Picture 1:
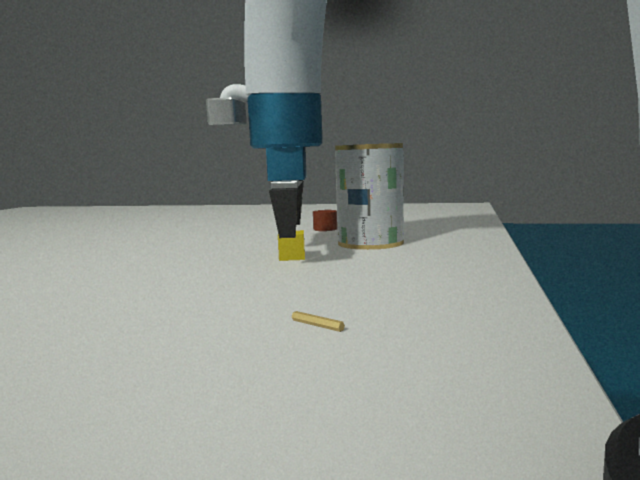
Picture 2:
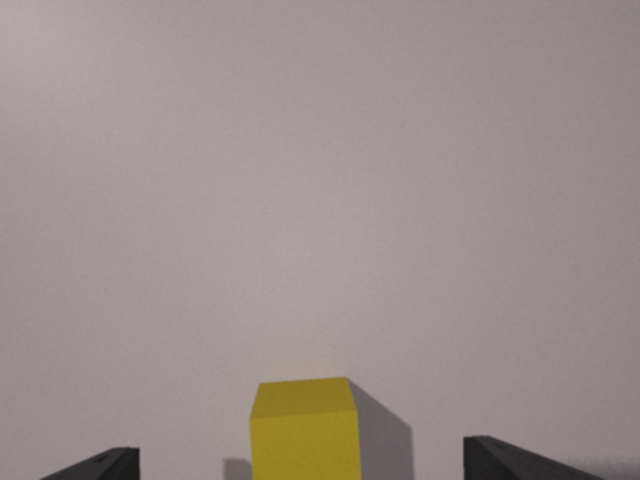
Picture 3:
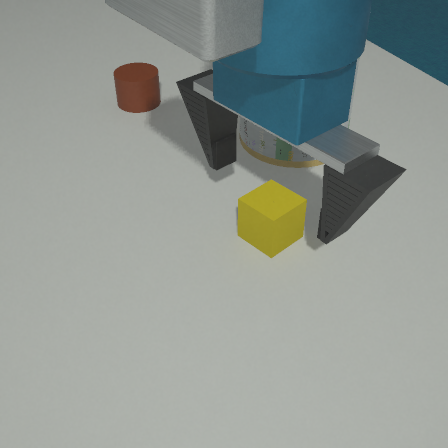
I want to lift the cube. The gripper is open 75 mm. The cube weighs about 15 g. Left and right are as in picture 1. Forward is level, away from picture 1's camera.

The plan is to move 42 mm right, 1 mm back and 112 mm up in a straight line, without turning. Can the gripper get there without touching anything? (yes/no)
yes
